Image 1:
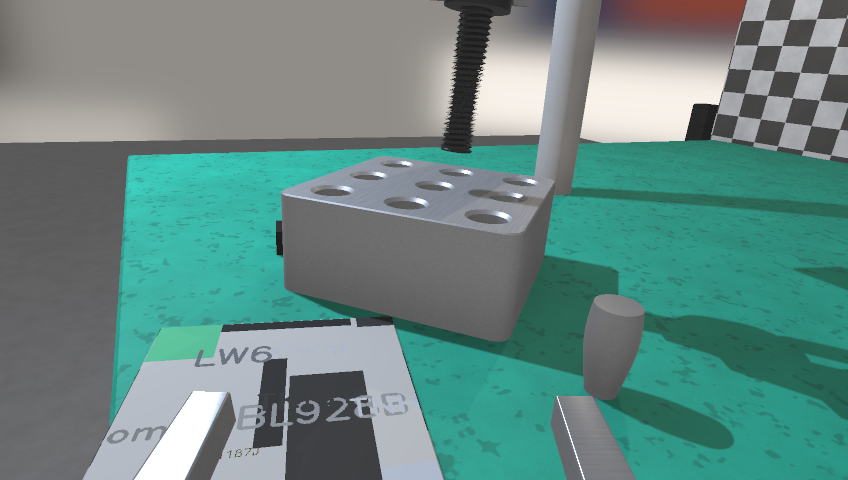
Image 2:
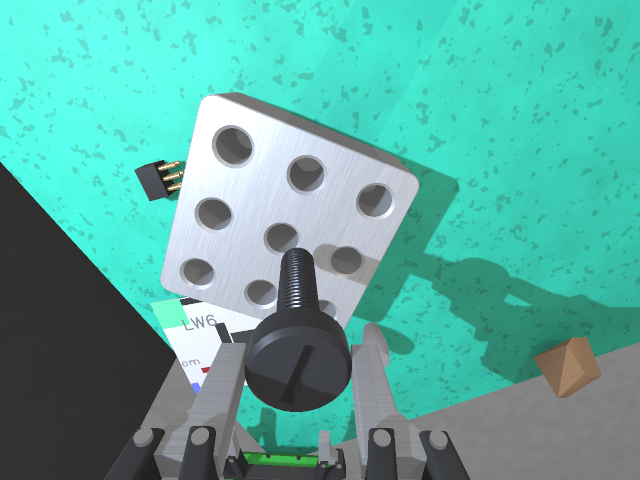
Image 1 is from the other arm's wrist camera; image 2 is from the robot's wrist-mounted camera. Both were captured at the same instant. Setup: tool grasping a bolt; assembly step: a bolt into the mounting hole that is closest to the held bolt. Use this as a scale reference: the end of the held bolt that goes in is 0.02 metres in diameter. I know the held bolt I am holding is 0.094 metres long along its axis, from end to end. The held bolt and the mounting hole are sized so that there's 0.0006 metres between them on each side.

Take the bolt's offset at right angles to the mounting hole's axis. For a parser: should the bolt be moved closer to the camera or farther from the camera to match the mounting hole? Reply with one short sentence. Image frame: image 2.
It should be moved closer to the camera.
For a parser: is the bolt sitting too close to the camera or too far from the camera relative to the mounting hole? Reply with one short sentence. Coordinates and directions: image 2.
It is too far from the camera.
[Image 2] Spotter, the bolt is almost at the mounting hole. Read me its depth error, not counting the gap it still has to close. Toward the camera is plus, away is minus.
-1.5 mm
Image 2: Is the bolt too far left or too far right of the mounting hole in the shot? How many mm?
Right, 11.7 mm
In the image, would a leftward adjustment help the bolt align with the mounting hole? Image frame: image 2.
Yes
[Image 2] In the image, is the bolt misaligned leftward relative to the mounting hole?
No
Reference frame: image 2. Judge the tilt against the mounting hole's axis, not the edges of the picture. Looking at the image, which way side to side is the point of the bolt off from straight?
Left
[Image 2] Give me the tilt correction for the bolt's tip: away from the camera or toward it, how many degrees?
Toward the camera, 4°
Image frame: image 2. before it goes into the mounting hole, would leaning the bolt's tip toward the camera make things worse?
no
